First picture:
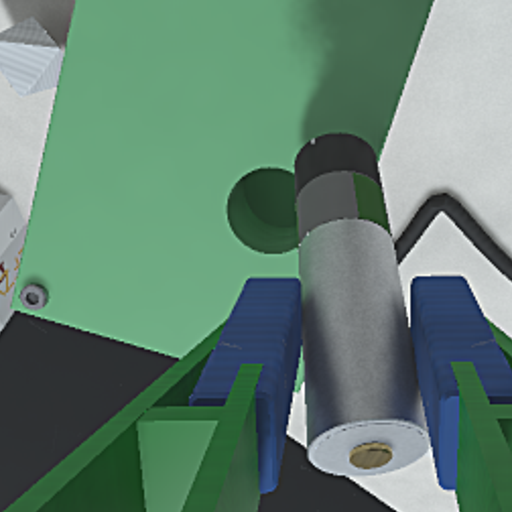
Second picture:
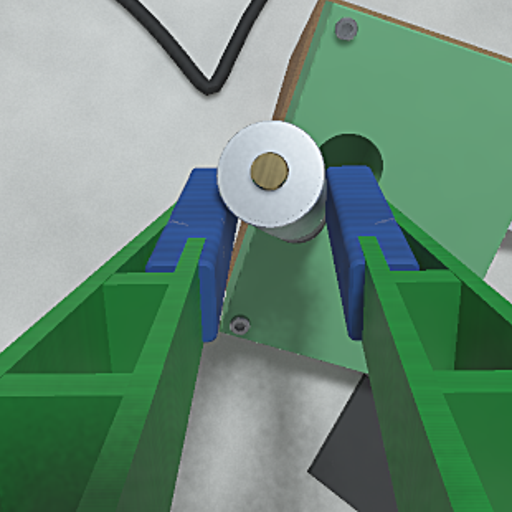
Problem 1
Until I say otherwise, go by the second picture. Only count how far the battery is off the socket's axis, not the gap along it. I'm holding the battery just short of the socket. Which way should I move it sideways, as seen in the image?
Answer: Right.
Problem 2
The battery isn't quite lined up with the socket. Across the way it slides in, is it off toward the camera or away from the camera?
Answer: away
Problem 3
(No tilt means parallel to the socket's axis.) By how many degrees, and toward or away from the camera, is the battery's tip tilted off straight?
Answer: 31 degrees, away from the camera.
